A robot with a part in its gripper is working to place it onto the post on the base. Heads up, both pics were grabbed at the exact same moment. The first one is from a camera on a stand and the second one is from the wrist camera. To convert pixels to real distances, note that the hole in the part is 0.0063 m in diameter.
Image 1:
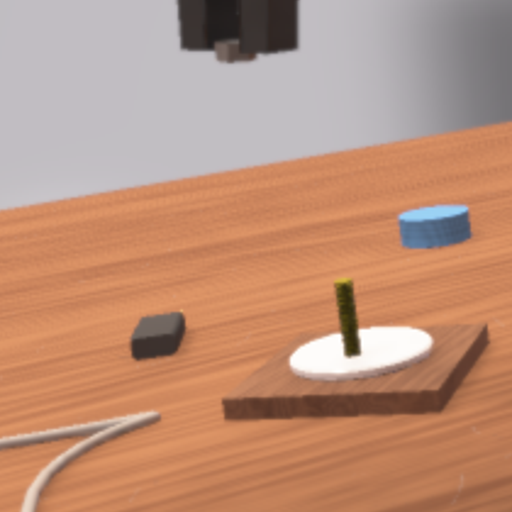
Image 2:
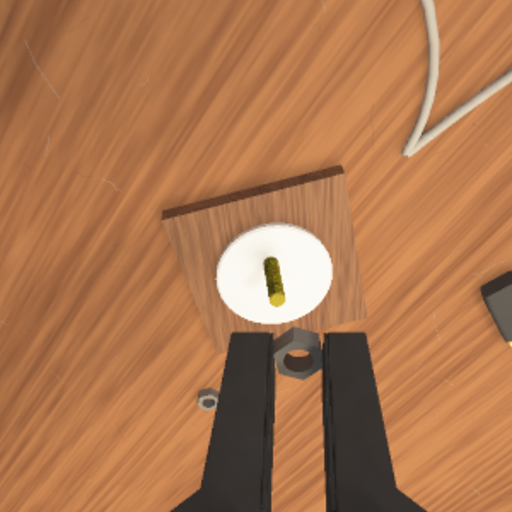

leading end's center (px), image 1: (236, 60)
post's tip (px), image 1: (342, 280)
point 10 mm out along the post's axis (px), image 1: (338, 248)
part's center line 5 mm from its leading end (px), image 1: (235, 41)
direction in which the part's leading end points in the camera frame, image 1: [0.00, 0.98, 0.20]
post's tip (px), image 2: (277, 300)
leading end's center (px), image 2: (298, 345)
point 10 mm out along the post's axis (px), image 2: (280, 318)
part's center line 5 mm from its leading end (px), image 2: (298, 360)
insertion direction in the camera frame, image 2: [-0.13, -0.70, 0.70]
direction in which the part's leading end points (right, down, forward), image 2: [0.01, -0.69, 0.72]
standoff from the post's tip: 71 mm
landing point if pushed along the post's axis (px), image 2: (268, 189)
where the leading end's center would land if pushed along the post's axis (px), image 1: (273, 318)

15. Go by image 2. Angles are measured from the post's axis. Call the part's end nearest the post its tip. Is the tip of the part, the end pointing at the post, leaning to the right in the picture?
Yes

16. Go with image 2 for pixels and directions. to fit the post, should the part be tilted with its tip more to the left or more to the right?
left

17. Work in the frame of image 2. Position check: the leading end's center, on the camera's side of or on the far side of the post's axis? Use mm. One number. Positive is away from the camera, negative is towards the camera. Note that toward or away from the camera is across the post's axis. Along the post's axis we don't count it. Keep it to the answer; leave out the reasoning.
-41

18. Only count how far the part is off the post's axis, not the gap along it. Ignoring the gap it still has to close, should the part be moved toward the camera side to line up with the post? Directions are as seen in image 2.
No

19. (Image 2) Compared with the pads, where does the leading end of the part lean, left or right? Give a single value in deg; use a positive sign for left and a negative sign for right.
-1

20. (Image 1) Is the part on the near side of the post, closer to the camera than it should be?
Yes

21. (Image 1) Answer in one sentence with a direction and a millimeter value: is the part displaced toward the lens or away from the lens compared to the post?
It is displaced 35 mm toward the lens.
